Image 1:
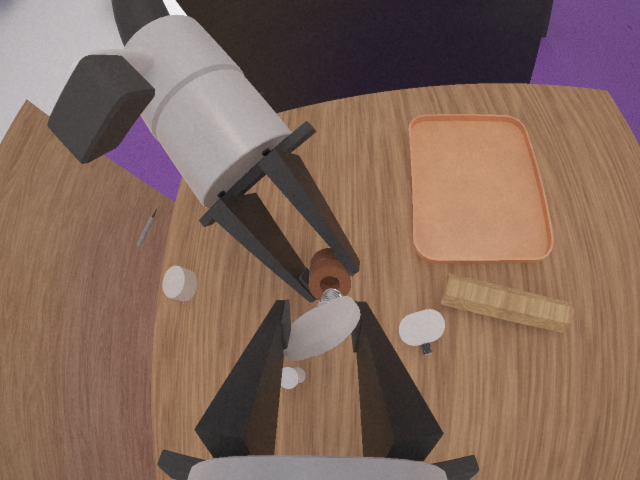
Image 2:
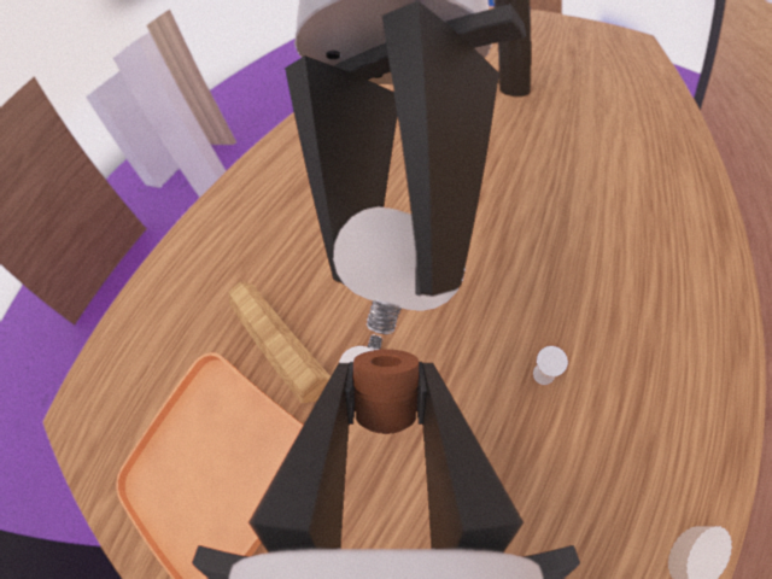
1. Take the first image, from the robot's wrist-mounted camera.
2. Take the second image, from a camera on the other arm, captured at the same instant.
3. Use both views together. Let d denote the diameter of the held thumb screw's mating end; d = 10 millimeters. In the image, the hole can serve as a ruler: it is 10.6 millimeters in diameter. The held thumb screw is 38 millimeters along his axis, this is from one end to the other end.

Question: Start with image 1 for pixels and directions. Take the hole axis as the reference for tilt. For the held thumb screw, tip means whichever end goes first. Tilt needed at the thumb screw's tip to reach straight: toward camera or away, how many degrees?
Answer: Away, 2°
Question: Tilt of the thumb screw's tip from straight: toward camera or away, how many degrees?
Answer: Toward, 2°
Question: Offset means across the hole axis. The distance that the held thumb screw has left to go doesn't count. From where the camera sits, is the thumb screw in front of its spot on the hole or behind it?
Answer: in front
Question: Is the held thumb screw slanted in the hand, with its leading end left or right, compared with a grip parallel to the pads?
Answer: right
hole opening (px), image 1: (329, 285)
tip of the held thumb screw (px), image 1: (333, 296)
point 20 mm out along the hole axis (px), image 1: (330, 308)
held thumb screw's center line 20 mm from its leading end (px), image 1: (320, 322)
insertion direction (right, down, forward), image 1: [0.01, -0.40, 0.91]
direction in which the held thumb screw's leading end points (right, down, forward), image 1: [0.32, -0.42, 0.85]
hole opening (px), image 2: (385, 360)
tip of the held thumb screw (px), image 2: (380, 327)
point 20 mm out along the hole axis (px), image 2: (386, 303)
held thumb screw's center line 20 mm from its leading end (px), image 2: (396, 271)
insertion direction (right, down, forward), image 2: [0.00, 0.98, 0.18]
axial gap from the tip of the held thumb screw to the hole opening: 11.7 mm
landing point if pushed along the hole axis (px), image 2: (380, 360)
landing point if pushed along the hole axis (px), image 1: (332, 283)
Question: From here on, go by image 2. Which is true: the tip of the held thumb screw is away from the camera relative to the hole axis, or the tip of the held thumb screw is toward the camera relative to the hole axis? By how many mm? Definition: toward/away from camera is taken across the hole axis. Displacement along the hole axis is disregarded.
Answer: 0.0 mm
